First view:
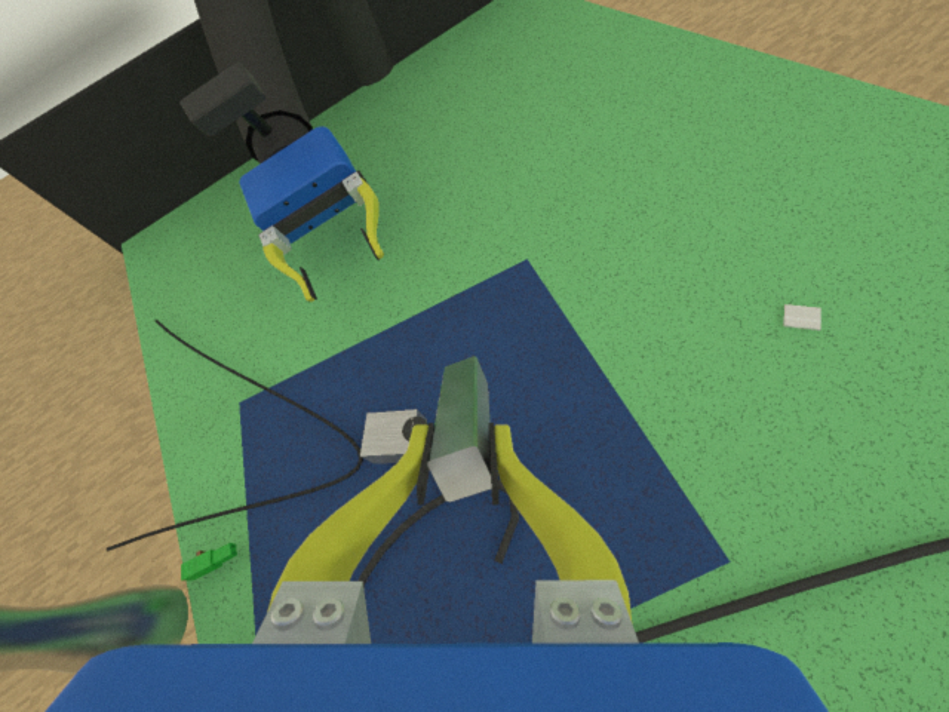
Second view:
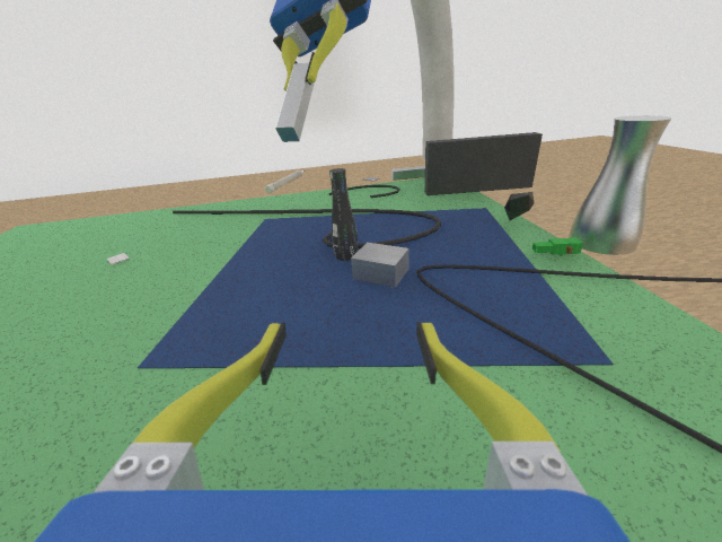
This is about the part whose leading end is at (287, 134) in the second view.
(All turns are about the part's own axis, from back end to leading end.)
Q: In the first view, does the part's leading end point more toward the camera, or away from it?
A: away

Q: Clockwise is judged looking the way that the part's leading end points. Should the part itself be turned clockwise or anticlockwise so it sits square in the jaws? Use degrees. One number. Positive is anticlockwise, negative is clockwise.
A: -21

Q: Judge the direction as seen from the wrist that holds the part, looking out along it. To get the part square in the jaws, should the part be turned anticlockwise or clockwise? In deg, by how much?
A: 21 deg clockwise

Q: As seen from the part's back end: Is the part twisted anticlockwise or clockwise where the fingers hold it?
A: anticlockwise

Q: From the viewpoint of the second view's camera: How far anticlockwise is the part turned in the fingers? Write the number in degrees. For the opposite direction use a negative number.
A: -21
